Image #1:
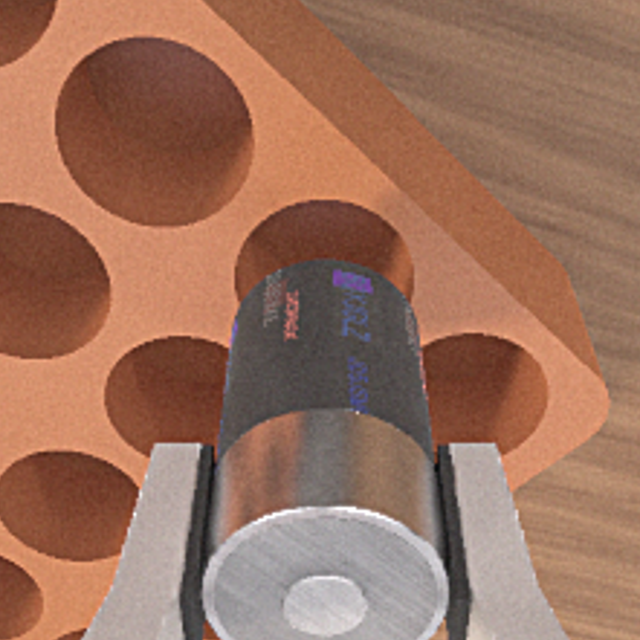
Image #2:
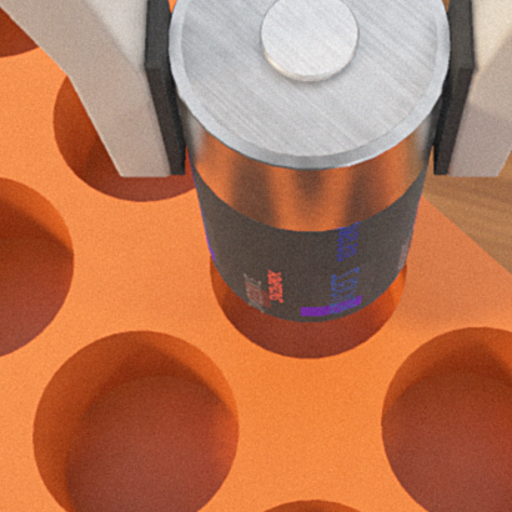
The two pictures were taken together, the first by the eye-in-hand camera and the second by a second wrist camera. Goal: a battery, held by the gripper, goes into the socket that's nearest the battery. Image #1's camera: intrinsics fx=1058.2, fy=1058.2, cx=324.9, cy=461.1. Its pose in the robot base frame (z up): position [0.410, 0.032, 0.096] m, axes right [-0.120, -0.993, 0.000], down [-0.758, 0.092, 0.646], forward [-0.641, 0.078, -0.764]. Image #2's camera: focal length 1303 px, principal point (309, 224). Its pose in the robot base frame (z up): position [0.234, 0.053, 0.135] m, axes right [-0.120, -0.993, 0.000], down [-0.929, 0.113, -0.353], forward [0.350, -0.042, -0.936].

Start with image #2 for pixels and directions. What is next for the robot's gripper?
It's lined up and straight, so push it straight in.
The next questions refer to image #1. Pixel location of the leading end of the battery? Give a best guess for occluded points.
(325, 341)
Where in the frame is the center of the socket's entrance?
(324, 282)
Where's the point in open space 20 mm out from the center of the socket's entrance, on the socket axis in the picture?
(324, 341)
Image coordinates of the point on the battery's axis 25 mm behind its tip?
(325, 430)
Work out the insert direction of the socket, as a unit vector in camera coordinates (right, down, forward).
[0.00, -0.65, 0.76]
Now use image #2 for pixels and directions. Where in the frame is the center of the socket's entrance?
(308, 263)
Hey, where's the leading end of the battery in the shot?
(309, 223)
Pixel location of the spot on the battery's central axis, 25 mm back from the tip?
(309, 161)
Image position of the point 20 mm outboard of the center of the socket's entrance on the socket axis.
(308, 222)
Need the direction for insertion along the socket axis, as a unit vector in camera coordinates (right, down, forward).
[0.00, 0.35, 0.94]
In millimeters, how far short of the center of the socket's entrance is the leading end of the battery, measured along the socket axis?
20 mm
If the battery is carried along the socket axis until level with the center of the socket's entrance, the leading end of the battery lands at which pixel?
(309, 264)
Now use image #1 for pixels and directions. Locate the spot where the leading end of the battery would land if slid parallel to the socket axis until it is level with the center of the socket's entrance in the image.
(325, 283)
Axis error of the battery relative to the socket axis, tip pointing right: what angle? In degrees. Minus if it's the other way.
0
